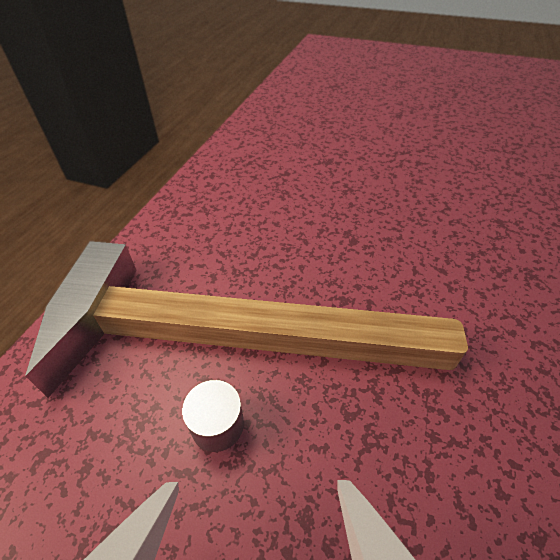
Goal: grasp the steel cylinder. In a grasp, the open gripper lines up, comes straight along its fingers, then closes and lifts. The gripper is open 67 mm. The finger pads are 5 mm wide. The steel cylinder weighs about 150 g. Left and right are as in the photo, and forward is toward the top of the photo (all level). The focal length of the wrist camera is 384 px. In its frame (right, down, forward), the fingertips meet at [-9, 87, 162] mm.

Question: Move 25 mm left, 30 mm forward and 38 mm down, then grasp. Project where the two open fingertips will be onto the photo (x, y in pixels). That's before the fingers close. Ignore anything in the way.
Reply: [156, 444] and [279, 442]

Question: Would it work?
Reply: No.
